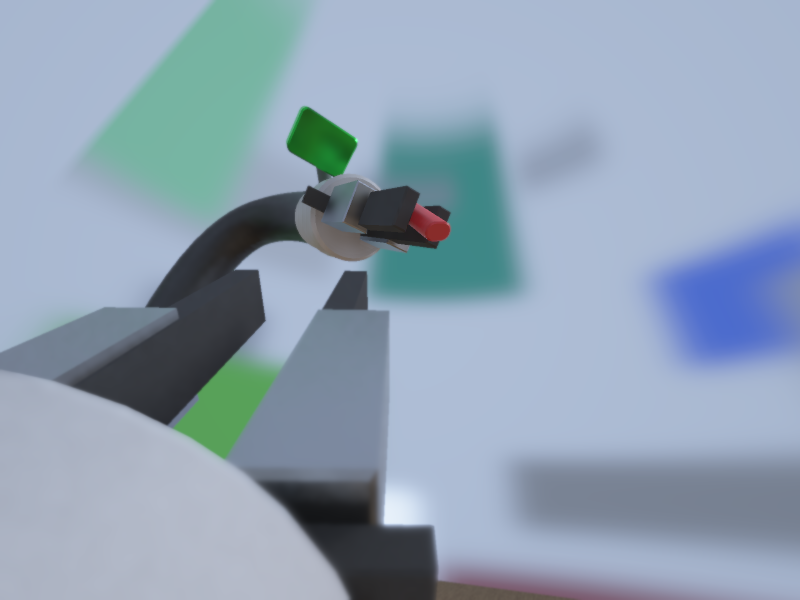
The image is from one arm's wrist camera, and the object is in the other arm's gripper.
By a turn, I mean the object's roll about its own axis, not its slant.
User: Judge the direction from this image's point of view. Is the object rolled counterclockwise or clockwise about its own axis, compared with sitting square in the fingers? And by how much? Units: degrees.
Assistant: counterclockwise, 26°
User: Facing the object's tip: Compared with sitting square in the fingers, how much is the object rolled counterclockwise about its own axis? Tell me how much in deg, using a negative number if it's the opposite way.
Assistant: 26
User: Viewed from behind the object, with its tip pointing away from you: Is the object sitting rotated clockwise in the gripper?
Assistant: yes
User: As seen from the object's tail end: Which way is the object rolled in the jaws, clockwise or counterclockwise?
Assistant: clockwise
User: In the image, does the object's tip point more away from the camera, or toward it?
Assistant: toward
